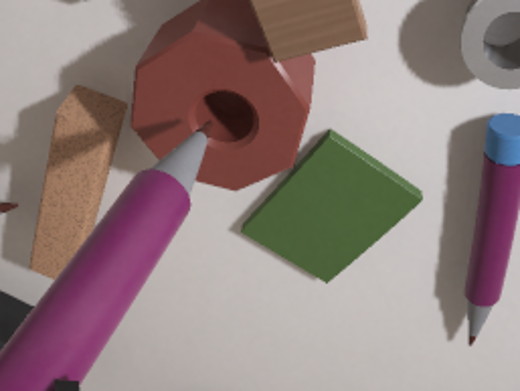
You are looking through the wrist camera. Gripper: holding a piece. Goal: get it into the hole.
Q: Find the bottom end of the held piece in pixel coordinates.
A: (210, 122)
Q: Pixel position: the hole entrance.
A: (223, 120)
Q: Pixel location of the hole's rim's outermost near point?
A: (232, 96)
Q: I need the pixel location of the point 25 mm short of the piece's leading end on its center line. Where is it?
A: (180, 166)
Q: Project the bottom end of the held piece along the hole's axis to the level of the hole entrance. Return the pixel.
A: (216, 106)
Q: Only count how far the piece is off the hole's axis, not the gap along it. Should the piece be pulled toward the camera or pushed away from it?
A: pushed
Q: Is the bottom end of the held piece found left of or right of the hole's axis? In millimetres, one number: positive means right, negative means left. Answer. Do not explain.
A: -4
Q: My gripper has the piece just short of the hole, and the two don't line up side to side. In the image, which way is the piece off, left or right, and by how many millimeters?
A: Left, 4 mm
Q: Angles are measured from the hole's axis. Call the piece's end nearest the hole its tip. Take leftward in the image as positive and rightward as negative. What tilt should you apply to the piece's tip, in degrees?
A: 9°
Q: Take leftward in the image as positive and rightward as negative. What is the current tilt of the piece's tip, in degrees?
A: -9°
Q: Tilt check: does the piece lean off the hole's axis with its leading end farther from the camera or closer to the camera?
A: closer
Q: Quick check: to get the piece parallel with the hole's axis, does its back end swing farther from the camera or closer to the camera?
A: closer
